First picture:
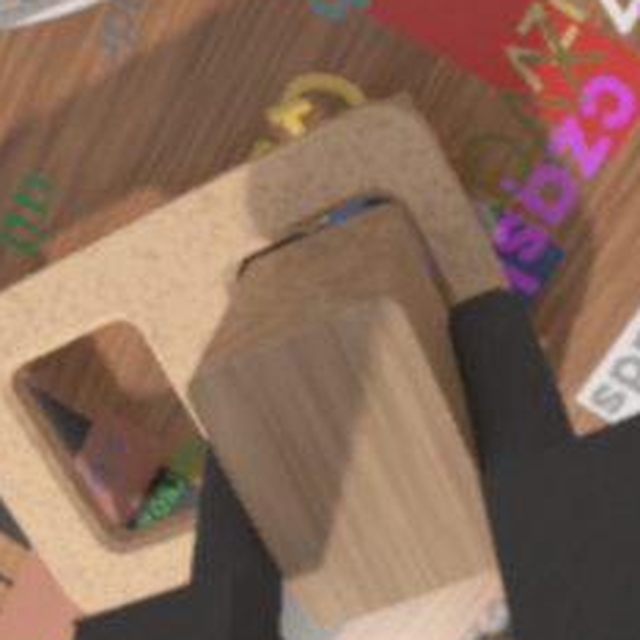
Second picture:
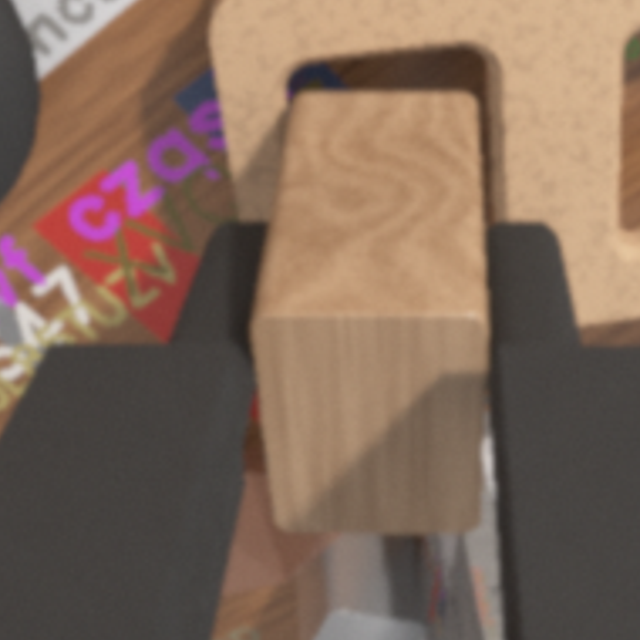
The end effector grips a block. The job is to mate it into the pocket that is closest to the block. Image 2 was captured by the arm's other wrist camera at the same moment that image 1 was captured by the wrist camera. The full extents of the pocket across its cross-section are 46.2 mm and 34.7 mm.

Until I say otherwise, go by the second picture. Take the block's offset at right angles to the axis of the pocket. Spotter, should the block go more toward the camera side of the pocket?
Yes
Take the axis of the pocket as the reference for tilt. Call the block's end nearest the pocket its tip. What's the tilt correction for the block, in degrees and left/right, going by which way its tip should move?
7° left
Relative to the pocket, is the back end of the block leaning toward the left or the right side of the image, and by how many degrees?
Toward the left side, 7 degrees
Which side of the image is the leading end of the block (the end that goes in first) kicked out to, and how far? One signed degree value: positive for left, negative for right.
-7°
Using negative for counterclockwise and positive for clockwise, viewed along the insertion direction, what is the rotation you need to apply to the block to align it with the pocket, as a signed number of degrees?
-3°
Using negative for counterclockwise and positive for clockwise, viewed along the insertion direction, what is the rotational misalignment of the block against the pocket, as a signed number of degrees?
+3°
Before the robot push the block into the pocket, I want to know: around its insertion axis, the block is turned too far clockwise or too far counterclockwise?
Too far clockwise
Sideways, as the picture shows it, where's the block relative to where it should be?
Too far left
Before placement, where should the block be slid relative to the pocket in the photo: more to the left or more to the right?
It should be slid more to the right.
